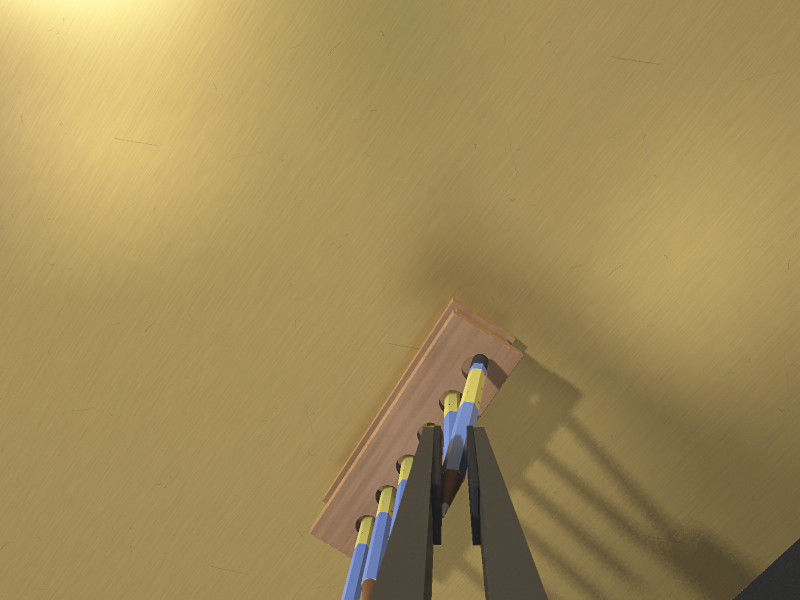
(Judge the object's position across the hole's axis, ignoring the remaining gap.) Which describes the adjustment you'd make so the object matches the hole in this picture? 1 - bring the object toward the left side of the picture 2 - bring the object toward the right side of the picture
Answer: 1

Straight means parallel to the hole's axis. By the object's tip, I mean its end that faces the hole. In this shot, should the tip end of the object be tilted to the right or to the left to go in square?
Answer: It should be tilted to the left.

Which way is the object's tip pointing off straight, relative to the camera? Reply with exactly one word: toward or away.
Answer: toward

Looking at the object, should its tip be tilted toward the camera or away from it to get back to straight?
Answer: away

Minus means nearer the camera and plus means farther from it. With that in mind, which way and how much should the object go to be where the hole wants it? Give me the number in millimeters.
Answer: +4.2 mm

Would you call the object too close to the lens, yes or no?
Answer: Yes

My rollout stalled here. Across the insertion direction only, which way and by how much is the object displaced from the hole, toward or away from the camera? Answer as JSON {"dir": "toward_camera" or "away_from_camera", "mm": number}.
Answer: {"dir": "toward_camera", "mm": 4.2}
